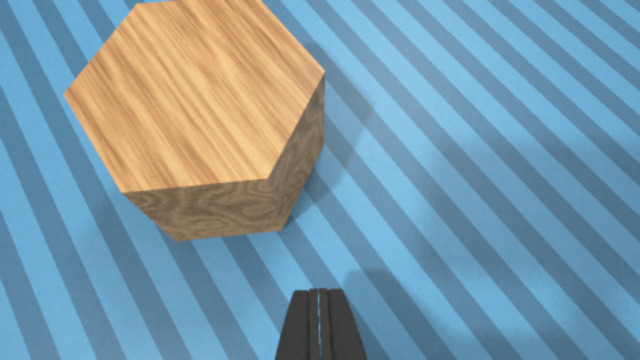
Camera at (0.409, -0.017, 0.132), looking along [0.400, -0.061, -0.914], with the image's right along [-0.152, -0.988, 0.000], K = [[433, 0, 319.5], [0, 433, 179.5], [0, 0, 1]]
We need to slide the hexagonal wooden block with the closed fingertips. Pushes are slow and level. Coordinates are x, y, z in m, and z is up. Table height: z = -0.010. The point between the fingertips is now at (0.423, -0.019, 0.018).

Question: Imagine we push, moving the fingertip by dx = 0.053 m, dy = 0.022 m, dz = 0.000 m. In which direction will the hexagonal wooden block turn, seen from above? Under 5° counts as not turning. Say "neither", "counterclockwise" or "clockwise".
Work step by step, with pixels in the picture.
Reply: The push goes from (318, 312) to (219, 140).
In the picture, it goes mostly up.
The center of mass is at (213, 123). Projected to the push's height, it's at (208, 112).
The push's line passes through the center of mass.
Pushing up, through the center of mass, slides it with almost no turn.
Answer: neither

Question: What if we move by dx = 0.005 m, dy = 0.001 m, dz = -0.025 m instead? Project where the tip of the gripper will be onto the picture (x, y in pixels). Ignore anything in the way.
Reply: (314, 307)

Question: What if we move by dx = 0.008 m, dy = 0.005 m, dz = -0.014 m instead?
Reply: (299, 293)

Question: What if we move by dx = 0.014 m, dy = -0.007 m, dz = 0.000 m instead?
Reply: (337, 252)

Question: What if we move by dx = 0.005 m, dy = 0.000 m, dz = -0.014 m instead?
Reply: (316, 301)

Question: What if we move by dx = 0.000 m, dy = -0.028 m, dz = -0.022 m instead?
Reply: (410, 306)
